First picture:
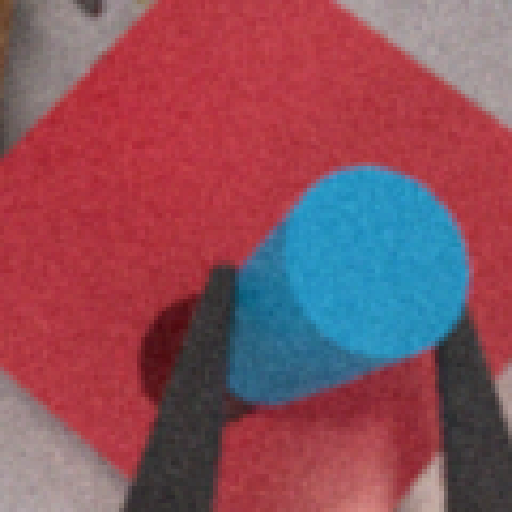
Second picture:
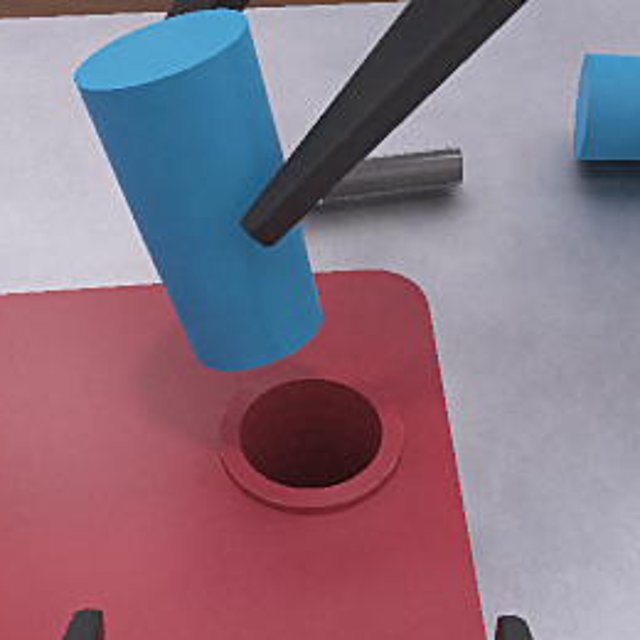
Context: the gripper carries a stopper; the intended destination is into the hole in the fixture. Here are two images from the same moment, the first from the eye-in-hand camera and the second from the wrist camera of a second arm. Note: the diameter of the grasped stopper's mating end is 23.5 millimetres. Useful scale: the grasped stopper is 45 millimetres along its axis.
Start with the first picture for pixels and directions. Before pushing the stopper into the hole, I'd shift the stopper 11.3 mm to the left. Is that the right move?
Not yet. Tilt the stopper's rear end 21° to the left, pivoting on its lower end. Then make that move, and guide it straight in.

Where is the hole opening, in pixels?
(207, 360)

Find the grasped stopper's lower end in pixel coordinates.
(268, 338)

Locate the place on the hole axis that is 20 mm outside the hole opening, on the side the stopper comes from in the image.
(194, 333)

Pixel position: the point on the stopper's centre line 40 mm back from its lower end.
(364, 271)

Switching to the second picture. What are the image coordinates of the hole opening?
(310, 432)

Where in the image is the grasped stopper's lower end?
(257, 332)

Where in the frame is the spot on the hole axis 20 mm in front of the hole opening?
(307, 345)

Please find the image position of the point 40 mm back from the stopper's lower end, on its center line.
(172, 84)

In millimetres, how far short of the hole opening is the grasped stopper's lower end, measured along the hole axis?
15.0 mm

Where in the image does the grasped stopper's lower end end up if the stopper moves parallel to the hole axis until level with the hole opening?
(263, 396)

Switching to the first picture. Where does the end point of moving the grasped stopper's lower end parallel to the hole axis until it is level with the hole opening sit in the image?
(273, 358)
